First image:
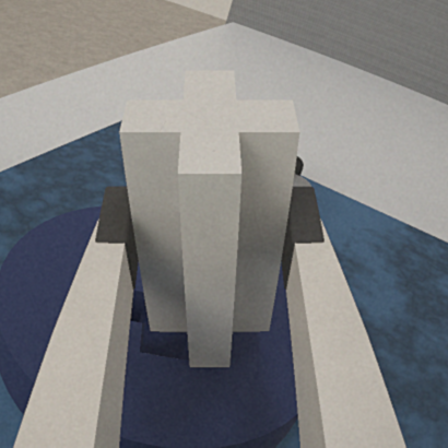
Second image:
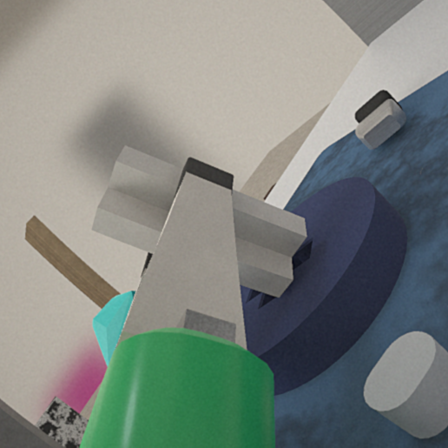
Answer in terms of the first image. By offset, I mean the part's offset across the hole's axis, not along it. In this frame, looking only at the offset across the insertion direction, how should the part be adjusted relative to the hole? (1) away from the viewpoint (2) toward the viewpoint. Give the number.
1
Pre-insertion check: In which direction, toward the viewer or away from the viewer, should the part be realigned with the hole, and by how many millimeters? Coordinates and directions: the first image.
Away from the viewer, 4.1 mm
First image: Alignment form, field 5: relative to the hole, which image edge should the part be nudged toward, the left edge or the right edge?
Left edge
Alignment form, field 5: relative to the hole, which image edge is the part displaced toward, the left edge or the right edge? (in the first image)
Right edge
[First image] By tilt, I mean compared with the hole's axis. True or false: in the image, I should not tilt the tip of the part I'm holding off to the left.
False
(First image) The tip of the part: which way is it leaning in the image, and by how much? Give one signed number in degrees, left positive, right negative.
-12°
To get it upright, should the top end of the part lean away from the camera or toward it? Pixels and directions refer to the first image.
away
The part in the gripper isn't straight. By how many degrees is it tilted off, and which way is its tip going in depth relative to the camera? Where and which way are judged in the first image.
17°, tip away from the camera
